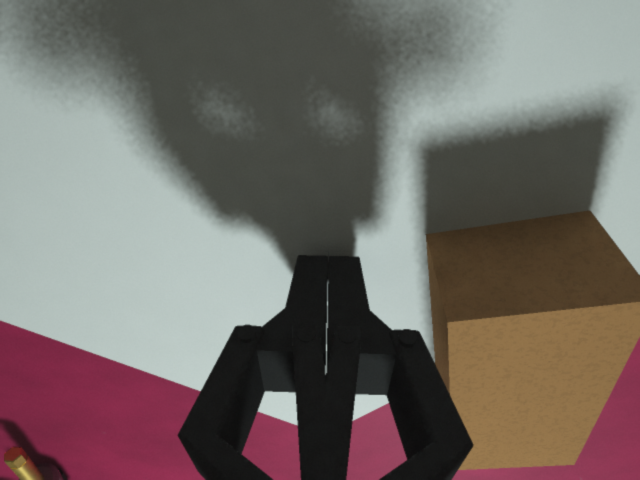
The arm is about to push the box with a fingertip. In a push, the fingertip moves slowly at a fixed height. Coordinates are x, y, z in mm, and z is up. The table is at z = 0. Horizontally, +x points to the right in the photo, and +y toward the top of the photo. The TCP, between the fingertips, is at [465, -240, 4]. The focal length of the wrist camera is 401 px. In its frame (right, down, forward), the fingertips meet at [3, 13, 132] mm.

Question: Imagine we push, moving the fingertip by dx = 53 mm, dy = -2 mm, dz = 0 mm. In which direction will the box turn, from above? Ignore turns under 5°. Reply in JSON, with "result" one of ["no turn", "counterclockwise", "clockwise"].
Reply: {"result": "clockwise"}
